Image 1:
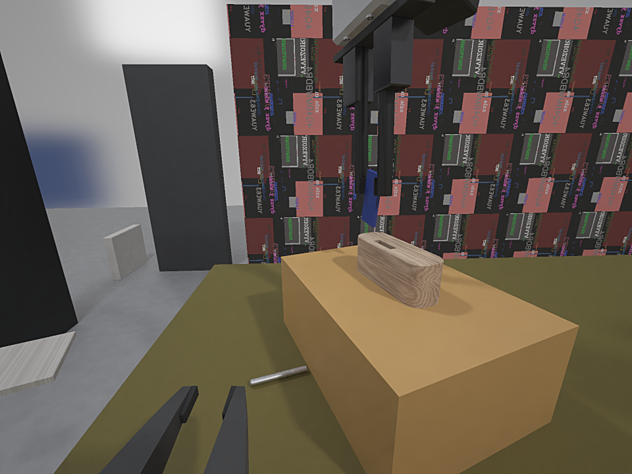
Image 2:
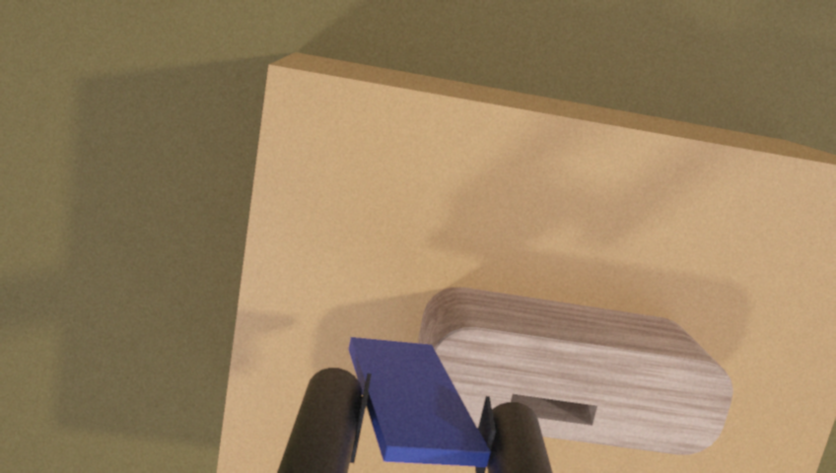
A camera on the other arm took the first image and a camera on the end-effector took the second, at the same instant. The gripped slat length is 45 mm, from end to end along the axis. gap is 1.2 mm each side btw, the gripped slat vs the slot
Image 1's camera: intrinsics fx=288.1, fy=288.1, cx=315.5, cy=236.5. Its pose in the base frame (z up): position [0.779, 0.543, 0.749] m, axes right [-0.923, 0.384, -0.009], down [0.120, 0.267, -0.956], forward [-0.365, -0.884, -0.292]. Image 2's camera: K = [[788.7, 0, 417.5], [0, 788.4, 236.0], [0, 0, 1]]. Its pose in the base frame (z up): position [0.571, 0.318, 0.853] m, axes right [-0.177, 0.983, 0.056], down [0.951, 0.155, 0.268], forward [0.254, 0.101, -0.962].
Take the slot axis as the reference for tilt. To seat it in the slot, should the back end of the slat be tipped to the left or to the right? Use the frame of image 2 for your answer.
left
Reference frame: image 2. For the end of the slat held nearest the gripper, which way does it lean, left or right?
right
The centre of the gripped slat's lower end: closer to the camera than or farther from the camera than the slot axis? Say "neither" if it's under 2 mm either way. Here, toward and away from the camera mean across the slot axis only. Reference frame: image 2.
closer
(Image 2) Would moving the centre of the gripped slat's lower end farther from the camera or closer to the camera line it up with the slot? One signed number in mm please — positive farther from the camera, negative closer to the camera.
29.7
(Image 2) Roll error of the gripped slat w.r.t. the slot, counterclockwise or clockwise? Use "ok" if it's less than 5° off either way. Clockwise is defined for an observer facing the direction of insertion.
ok
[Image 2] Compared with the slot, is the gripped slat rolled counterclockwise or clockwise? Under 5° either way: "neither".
neither
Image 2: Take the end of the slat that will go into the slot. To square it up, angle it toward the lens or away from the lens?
Away from the lens
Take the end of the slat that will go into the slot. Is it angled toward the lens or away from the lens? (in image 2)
Toward the lens
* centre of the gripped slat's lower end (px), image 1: (368, 223)
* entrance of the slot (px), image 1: (384, 244)
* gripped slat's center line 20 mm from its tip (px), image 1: (371, 201)
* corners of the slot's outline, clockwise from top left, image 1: (373, 240), (379, 239), (396, 248), (390, 249)
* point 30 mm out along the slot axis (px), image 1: (387, 204)
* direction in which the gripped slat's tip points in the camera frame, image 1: [-0.04, 0.90, 0.44]
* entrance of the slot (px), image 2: (552, 409)
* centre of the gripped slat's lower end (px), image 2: (390, 346)
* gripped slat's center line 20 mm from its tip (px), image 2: (408, 388)
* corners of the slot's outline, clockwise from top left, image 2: (512, 393), (597, 405), (592, 425), (507, 414)
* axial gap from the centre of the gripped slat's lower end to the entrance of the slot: 5.1 mm
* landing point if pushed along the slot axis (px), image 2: (389, 337)
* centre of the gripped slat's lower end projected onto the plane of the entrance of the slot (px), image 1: (367, 228)
